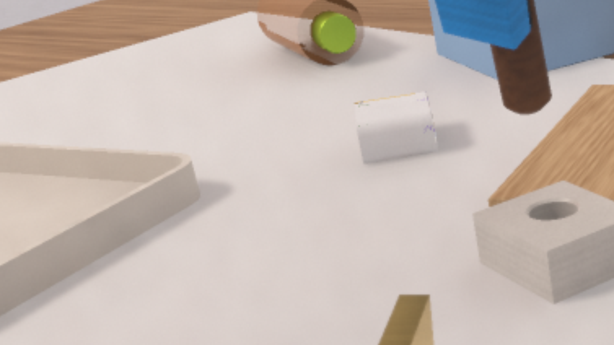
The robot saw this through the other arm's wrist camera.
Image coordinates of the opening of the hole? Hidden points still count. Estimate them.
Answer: (553, 208)
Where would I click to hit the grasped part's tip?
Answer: (528, 106)
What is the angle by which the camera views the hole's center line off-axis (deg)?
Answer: 67°
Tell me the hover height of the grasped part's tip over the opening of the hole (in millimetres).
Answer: 26.1 mm
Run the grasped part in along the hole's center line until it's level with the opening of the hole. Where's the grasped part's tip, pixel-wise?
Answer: (542, 207)
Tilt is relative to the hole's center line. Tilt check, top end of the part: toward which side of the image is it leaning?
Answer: Left
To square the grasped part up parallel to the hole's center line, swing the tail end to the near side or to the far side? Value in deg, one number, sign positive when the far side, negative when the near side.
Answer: +12
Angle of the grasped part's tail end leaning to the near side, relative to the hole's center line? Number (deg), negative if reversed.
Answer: +12
